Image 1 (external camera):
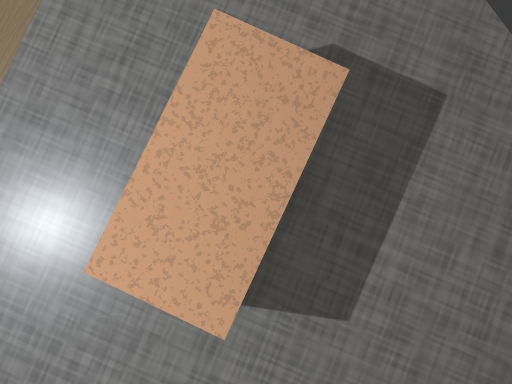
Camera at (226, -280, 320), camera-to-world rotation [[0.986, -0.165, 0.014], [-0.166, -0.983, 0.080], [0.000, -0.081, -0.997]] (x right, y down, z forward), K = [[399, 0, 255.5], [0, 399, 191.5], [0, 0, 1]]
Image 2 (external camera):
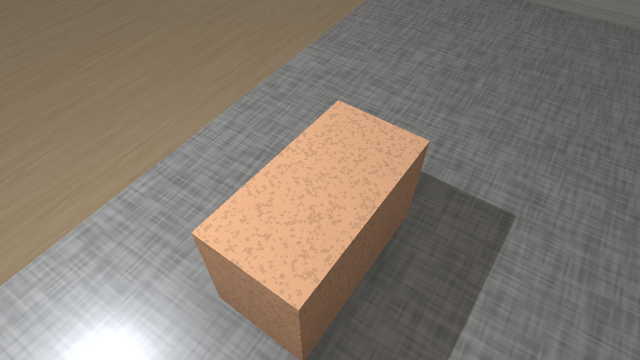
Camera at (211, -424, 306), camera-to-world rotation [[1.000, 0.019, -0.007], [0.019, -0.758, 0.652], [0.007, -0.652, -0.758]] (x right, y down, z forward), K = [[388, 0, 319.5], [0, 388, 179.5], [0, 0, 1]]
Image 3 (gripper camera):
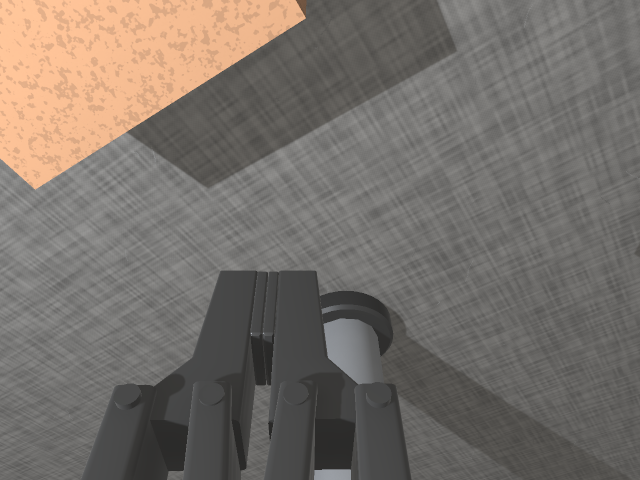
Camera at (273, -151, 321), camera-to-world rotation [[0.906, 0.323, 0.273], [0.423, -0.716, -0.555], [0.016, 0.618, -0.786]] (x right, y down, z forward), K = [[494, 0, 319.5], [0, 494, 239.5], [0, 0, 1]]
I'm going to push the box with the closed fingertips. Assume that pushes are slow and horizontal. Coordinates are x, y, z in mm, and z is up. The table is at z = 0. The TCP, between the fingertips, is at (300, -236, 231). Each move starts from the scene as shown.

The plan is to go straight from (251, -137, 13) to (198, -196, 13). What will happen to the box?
It slides, and turns counterclockwise by about 25° (seen from above).

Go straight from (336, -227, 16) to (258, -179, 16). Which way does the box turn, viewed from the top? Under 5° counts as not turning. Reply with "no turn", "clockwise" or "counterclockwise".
counterclockwise

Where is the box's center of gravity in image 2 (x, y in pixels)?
(322, 221)

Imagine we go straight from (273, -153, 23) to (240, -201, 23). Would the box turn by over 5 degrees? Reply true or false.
false

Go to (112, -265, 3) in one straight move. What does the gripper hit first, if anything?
The box

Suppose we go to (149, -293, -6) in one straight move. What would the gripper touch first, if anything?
The box

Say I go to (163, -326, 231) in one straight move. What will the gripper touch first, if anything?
Nothing
